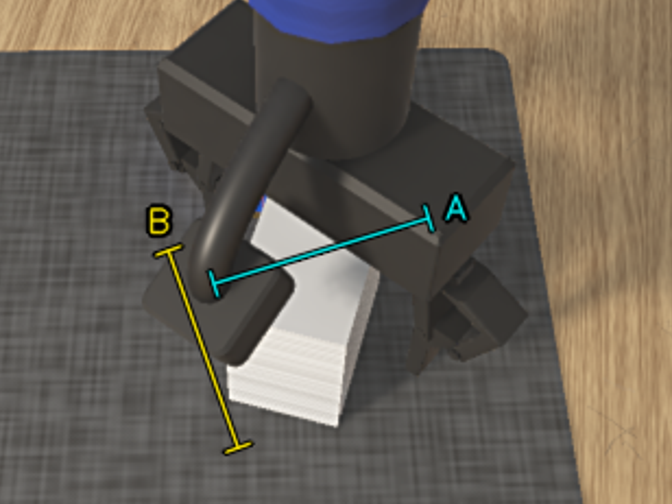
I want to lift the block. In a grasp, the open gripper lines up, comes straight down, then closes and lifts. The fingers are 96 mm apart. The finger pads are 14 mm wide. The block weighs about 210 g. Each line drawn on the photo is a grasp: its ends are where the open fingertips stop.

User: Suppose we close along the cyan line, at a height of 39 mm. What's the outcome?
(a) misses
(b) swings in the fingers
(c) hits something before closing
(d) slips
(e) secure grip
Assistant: e
